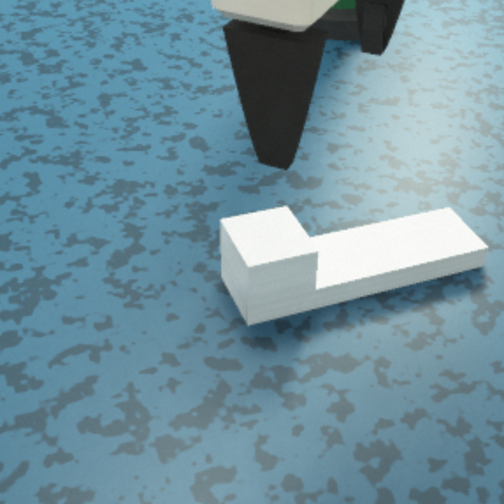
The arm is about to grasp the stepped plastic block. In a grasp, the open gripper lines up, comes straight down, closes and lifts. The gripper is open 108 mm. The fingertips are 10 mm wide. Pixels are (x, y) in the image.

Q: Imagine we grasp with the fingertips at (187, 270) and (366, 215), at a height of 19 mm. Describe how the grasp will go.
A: It's held firmly, and lifts cleanly.
